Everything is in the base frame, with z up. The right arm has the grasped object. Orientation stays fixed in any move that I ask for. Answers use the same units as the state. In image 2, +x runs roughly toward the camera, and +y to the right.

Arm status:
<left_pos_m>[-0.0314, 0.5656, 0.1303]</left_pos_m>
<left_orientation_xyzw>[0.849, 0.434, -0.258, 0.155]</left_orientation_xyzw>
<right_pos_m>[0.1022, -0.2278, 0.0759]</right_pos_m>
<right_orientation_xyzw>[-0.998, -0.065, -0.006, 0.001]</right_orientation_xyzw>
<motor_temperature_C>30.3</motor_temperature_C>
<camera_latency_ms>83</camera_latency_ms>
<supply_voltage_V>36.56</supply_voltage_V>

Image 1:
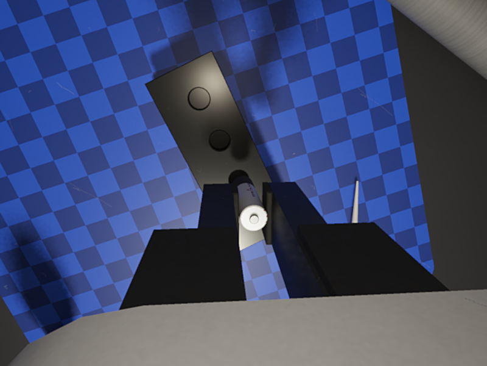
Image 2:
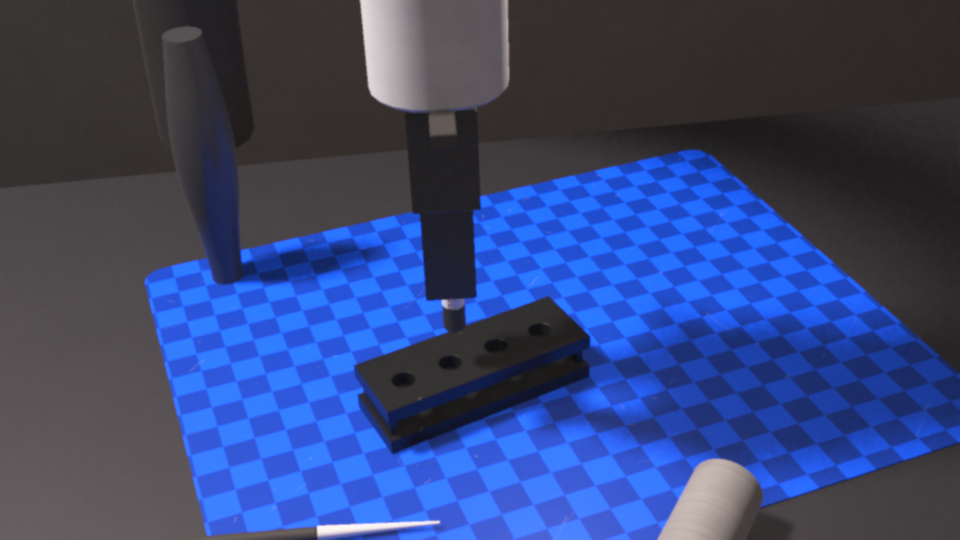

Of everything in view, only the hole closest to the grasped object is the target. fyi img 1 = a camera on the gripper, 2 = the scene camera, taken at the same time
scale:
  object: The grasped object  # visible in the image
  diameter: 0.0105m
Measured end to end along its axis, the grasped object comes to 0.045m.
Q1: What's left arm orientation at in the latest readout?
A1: [0.849, 0.434, -0.258, 0.155]
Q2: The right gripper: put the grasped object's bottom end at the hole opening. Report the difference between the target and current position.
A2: [-0.0001, -0.0030, -0.0215]
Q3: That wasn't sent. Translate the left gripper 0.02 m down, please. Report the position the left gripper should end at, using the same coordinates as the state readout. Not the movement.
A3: [-0.0314, 0.5656, 0.1103]
